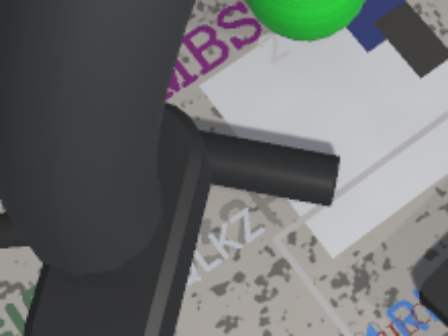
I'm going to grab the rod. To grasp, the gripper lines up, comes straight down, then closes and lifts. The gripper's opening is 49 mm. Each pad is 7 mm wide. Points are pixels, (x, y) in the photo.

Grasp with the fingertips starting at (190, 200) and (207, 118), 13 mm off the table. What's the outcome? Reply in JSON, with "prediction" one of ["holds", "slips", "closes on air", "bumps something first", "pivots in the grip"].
{"prediction": "holds"}
